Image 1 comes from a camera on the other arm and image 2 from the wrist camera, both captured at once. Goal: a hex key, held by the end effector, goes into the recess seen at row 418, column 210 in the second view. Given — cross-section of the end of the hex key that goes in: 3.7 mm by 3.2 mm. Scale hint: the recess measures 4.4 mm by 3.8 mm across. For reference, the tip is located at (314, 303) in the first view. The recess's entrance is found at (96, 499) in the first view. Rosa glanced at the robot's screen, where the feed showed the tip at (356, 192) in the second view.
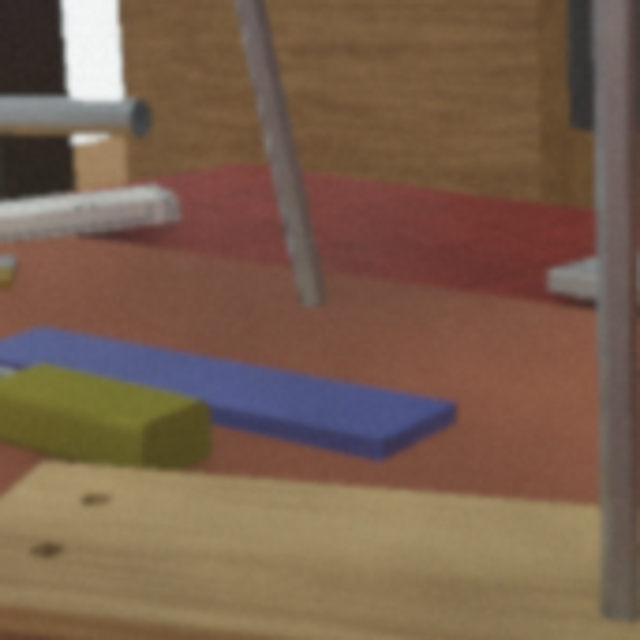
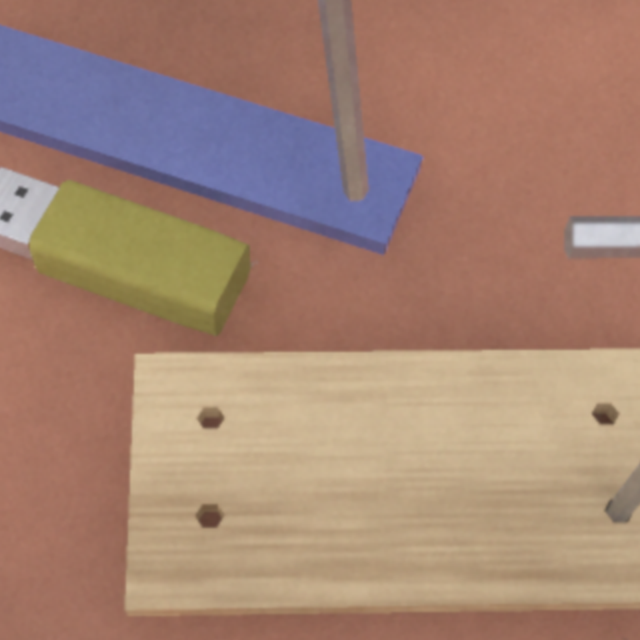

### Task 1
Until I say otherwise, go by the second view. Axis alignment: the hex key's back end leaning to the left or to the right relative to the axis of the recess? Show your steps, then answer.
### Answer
Tip at (356, 192)
30 mm back along its center line: (339, 43)
If it were straight, that would be at (373, 21)
The difference has a component of 34.6 px to the left
At about 8.49 px/mm, that's 34.6 / 8.49 = 4.1 mm
Its back end leans asin(4.1 / 30) = 8° that way, so its tip points to the right
=> Left
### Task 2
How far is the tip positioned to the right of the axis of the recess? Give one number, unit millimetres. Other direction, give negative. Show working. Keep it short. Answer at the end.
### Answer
Tip at (356, 192), recess at (210, 418)
Gap along the axis ≈ 18.9 mm
Pushed straight in, it lands at (348, 270)
Its miss has a component of 136.2 px to the right
Scale that way ≈ 6.39 px/mm
Offset = 136.2 / 6.39 = 21.3 mm
=> 21.3
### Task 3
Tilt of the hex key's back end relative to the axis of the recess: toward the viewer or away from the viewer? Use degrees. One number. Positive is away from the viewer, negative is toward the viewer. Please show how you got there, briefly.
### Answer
Tip at (356, 192)
30 mm back along its center line: (339, 43)
If it were straight, that would be at (373, 21)
The difference has a component of 19.1 px toward the viewer
At about 6.45 px/mm, that's 19.1 / 6.45 = 3.0 mm
Its back end leans asin(3.0 / 30) = 6° that way, so its tip points away from the viewer
=> -6
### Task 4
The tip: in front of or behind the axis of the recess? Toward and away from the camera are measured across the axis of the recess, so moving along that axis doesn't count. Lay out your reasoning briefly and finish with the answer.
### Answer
The second view: tip at (356, 192), recess at (210, 418)
The first view: tip at (314, 303), recess at (96, 499)
Let g be the gap along the axis, d the offset away from the second view's camera, and s the offset to the right in the second view
s ≈ 21.3 mm
In the second view it looks 29.8 mm out along the axis: 0.47 g + 0.87 d - 0.12 s = 29.8
In the first view it looks 23.5 mm out along the axis: 0.93 g + 0.33 d - 0.14 s = 23.5
Solving: g = 18.9 mm, d = 27.0 mm
=> Behind
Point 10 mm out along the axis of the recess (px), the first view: (90, 422)
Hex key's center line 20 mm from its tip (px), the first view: (283, 156)
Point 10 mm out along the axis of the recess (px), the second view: (206, 385)
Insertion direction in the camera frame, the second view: [-0.01, 0.36, 0.93]
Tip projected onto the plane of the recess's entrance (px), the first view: (321, 441)
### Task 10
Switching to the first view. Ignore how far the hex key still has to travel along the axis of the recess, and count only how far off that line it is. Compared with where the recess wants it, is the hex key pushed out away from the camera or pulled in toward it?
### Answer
Pushed out
